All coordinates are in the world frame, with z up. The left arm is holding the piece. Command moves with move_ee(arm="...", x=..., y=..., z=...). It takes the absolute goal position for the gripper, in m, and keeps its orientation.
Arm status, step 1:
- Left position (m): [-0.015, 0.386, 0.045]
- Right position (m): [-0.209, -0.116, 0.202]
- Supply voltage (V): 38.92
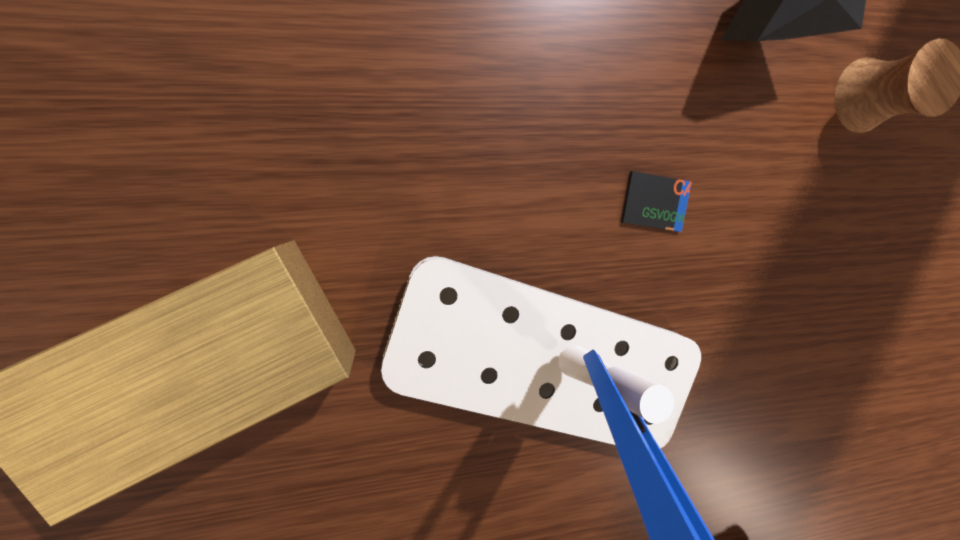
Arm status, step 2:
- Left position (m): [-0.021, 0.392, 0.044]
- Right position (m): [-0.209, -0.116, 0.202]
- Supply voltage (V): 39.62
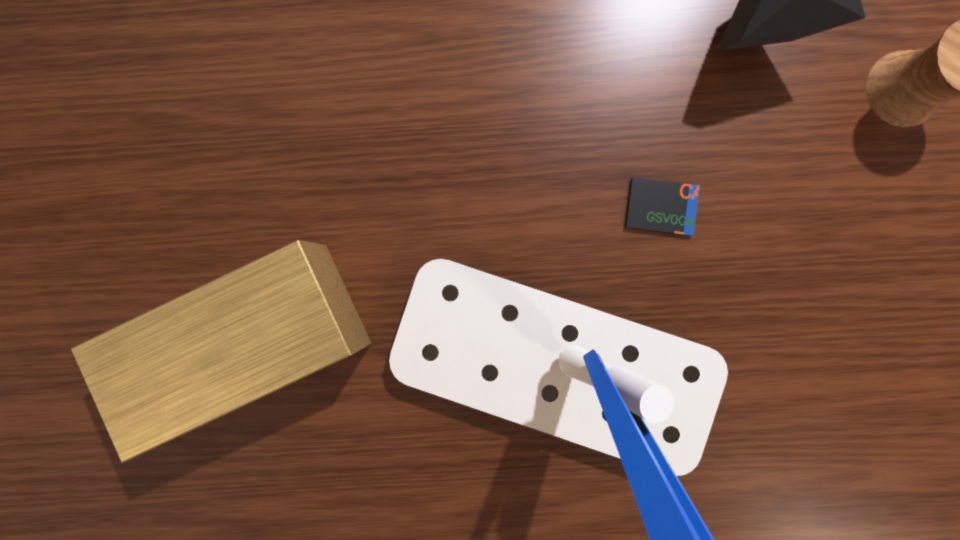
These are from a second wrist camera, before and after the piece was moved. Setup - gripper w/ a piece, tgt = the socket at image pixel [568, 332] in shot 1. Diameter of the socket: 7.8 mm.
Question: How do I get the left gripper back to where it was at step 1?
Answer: move_ee(arm="left", x=-0.015, y=0.386, z=0.045)
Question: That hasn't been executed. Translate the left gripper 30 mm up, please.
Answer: move_ee(arm="left", x=-0.021, y=0.392, z=0.074)
